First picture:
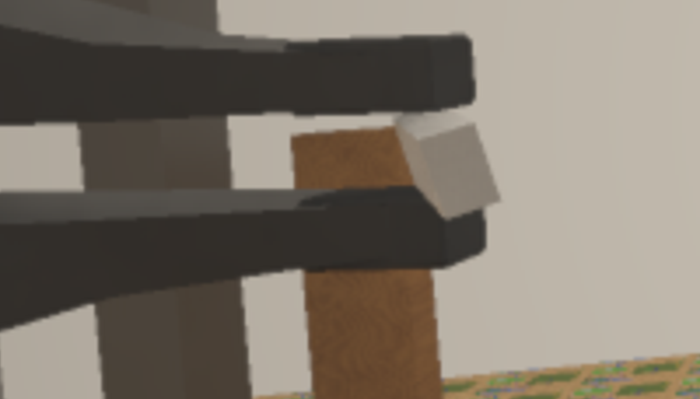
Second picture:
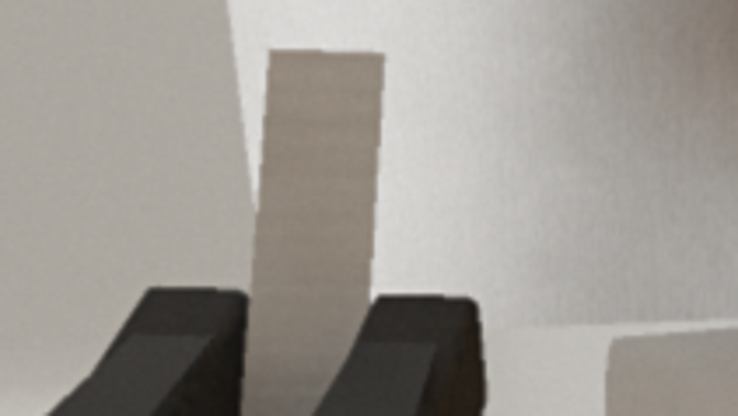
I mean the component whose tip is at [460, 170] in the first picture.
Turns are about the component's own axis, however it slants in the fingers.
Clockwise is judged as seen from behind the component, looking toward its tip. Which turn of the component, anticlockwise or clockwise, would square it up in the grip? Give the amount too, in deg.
Anticlockwise, 13.6°

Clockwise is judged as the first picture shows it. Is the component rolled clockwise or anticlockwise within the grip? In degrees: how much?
Anticlockwise, 13.6°

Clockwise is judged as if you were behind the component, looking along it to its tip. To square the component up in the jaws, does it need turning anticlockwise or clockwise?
Anticlockwise
